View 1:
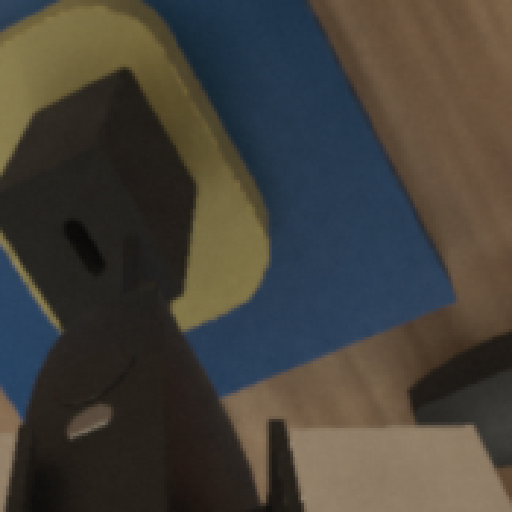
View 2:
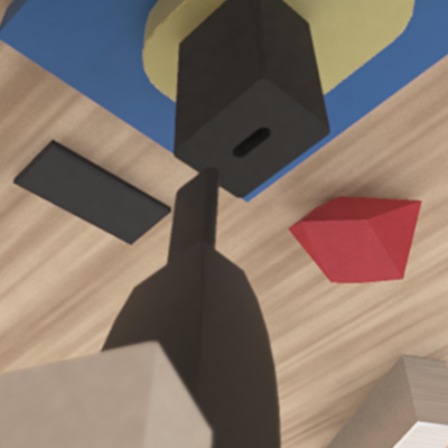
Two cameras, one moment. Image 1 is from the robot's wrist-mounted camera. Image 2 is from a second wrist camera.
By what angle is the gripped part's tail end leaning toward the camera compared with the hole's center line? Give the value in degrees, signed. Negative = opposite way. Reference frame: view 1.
3

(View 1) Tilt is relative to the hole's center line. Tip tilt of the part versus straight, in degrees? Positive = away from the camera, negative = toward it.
+3°

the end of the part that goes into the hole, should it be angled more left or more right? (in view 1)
right

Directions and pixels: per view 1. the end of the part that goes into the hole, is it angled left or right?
left

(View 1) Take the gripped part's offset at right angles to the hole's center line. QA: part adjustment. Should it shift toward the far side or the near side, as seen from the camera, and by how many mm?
Far side, 7.7 mm

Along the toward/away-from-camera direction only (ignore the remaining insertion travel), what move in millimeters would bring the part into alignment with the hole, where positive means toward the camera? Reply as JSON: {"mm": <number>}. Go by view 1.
{"mm": -7.7}

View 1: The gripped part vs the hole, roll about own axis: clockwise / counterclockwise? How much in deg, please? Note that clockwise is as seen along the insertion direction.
2 deg clockwise
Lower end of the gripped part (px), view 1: (146, 263)
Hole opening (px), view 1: (85, 248)
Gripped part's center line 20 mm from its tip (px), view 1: (148, 364)
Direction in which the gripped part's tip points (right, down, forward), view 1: [0.01, -0.35, 0.94]
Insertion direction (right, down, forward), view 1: [0.11, -0.37, 0.92]
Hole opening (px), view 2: (251, 142)
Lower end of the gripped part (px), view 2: (197, 182)
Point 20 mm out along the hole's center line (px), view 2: (258, 239)
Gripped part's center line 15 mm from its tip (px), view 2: (189, 263)
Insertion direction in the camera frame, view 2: [-0.05, -0.65, 0.76]
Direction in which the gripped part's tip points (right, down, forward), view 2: [0.00, -0.58, 0.81]
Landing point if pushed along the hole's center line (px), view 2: (198, 112)
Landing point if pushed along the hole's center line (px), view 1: (158, 203)

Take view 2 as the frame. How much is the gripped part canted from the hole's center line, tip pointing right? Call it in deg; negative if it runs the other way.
3
